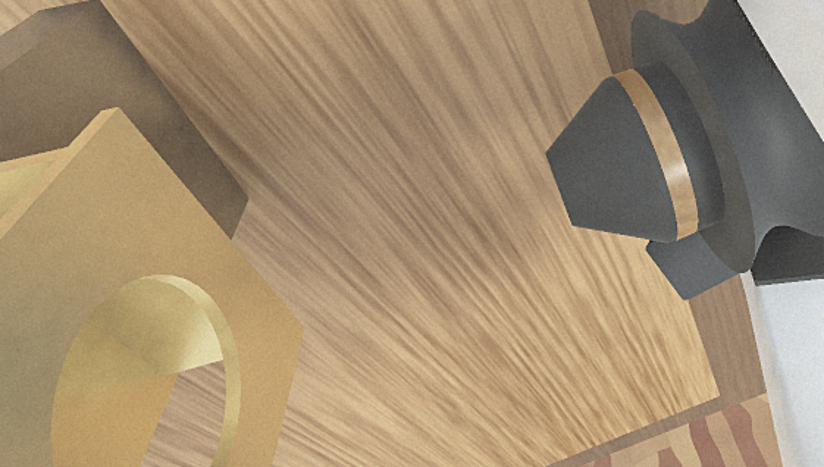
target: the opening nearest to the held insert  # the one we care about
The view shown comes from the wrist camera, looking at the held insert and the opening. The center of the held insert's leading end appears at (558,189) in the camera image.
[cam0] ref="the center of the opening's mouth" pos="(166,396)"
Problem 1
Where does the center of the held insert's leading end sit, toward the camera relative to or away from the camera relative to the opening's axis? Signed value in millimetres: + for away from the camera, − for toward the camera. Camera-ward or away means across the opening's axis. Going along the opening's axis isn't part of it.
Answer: 12.5
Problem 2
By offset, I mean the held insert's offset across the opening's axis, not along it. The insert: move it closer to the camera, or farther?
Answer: Closer
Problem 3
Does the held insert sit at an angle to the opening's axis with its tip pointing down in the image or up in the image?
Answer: Down
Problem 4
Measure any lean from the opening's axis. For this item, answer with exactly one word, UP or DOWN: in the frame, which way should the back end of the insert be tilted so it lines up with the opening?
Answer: DOWN
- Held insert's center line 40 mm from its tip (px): (757,112)
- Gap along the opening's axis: 59.4 mm
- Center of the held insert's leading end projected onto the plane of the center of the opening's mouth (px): (212,280)
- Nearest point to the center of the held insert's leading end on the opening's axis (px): (581,277)
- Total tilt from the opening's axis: 6°
